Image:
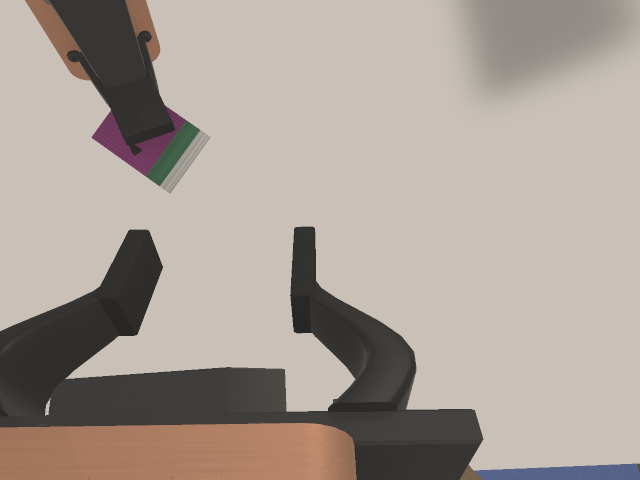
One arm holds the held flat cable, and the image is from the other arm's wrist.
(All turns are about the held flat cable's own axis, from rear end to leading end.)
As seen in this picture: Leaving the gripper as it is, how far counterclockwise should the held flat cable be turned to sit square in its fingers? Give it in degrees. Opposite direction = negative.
-18
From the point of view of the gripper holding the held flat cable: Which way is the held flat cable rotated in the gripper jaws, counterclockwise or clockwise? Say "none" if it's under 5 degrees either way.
clockwise
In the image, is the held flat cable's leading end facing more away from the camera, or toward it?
toward
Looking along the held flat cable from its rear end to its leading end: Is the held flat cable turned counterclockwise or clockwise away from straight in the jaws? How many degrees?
clockwise, 18 degrees
